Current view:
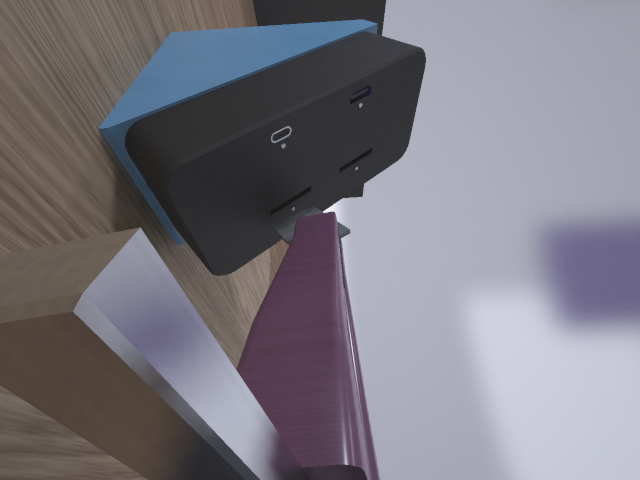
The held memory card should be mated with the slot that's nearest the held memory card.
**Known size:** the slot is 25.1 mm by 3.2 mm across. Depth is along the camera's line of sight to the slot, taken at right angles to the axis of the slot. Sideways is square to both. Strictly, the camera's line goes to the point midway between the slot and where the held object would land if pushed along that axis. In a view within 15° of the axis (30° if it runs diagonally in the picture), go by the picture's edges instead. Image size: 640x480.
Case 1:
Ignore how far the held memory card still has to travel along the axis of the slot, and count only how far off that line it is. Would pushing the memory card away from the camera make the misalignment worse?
Yes

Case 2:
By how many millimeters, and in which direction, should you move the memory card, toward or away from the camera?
4 mm toward the camera

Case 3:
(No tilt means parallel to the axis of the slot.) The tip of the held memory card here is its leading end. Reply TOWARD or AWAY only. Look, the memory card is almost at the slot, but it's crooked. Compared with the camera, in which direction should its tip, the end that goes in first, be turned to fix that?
TOWARD

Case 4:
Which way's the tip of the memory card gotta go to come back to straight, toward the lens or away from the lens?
Toward

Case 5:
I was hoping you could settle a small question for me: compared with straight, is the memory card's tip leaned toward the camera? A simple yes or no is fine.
No

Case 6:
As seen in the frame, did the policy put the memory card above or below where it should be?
Below

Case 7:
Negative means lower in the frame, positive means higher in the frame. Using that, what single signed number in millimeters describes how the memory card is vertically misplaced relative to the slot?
-6 mm
